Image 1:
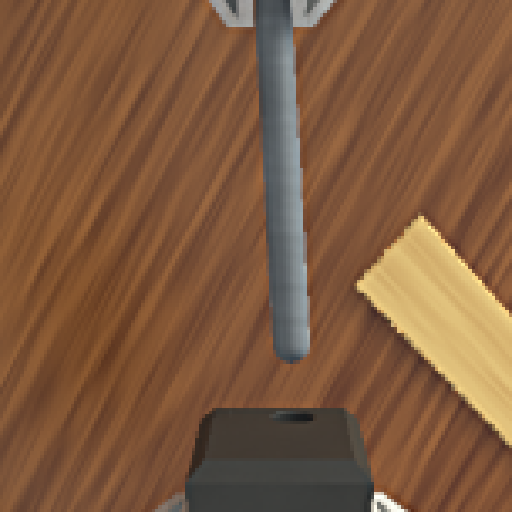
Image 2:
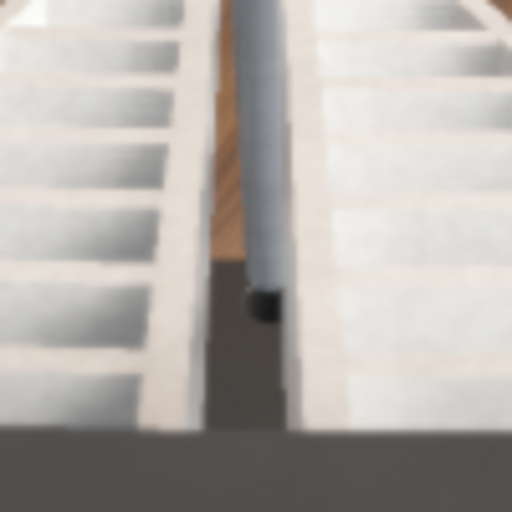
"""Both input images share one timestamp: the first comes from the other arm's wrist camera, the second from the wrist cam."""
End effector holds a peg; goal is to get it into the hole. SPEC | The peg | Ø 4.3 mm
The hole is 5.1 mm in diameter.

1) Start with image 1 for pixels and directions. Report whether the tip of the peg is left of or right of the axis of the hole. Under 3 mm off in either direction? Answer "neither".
neither

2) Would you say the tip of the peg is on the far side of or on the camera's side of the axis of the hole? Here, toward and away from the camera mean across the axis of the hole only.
camera's side

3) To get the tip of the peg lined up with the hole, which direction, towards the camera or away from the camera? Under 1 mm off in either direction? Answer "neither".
away

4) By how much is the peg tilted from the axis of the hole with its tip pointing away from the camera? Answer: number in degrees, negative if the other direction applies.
-7

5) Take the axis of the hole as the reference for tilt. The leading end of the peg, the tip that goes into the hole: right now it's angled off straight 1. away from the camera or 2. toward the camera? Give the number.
2

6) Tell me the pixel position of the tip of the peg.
(292, 362)

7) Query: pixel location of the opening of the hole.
(292, 417)

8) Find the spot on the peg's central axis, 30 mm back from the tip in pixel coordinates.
(278, 104)

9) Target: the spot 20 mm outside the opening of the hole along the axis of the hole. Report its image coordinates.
(293, 251)

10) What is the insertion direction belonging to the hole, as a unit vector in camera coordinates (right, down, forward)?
[0.00, 0.95, 0.31]

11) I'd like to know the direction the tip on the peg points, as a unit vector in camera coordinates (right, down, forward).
[0.05, 0.98, 0.19]

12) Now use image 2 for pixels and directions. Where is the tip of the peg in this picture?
(269, 284)

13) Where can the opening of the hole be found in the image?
(271, 301)

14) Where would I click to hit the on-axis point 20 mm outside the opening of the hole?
(275, 170)

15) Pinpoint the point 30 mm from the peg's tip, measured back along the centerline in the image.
(258, 35)

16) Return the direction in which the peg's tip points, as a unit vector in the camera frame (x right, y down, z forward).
[0.04, 0.85, 0.53]

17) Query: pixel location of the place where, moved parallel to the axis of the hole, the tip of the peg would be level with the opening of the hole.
(268, 329)

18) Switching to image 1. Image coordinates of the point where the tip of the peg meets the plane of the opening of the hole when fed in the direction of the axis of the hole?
(291, 424)
